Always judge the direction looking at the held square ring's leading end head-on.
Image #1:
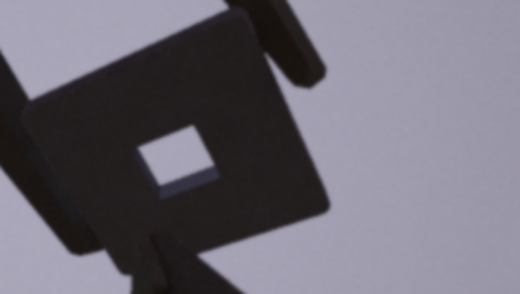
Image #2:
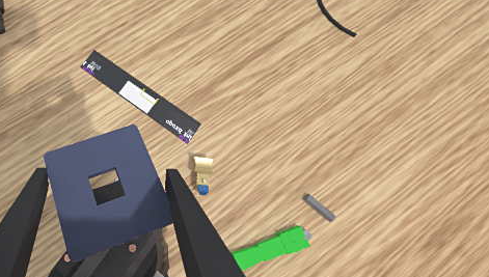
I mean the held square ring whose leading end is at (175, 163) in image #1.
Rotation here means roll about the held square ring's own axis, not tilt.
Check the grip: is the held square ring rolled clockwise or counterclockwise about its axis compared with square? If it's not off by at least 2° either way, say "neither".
clockwise
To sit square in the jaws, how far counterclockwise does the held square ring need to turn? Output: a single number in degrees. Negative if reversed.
+20
